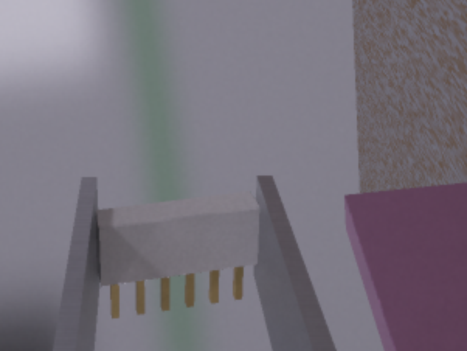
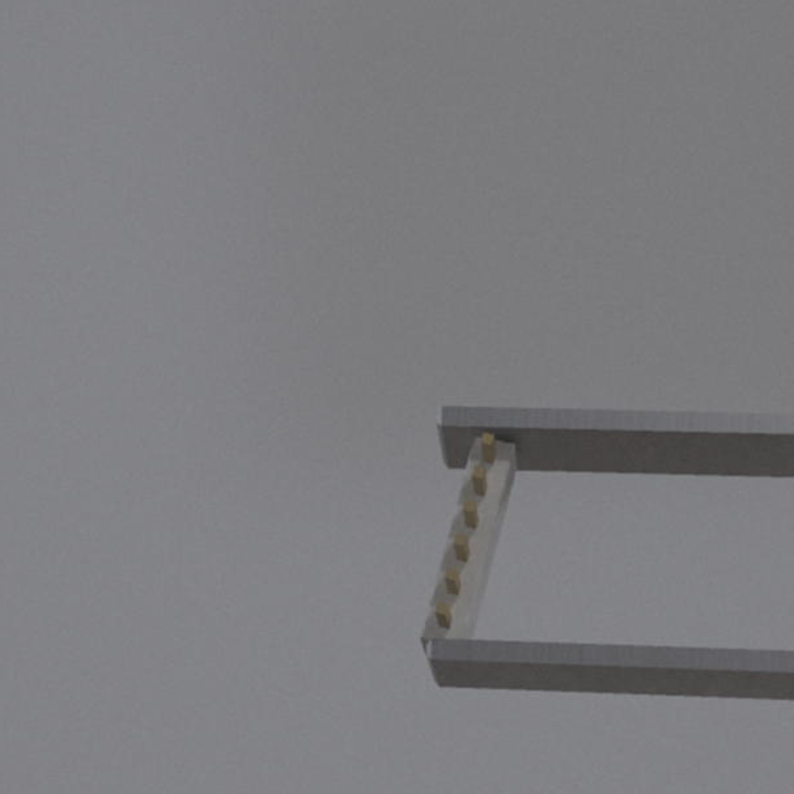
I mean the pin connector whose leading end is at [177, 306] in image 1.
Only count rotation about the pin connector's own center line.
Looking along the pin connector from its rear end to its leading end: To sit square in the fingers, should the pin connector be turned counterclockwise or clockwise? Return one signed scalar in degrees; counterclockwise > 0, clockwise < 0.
-12
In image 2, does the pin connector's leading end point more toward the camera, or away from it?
toward
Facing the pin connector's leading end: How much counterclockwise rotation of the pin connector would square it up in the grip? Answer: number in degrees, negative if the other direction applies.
+12
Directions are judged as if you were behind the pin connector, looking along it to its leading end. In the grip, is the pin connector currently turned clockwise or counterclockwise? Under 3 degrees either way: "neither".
counterclockwise
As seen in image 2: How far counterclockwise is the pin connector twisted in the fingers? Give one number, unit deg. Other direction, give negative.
-12
